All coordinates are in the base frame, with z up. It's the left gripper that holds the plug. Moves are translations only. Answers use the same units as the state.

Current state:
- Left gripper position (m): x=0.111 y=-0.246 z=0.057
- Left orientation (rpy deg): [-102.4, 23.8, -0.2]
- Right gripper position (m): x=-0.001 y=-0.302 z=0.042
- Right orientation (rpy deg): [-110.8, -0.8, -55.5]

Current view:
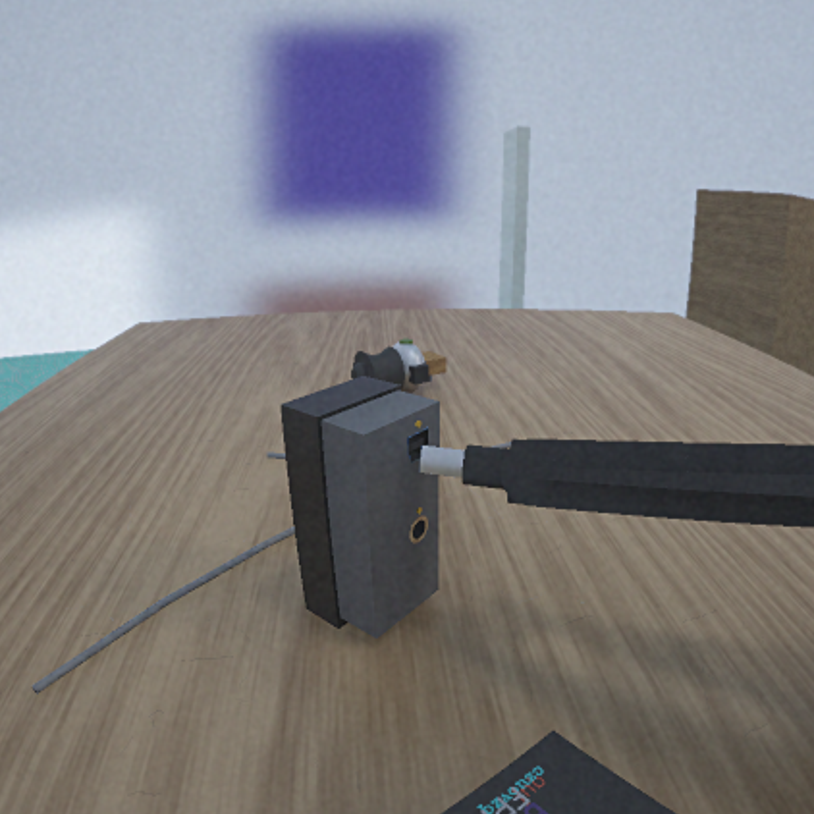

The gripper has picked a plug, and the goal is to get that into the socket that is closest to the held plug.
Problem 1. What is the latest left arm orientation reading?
[-102.4, 23.8, -0.2]
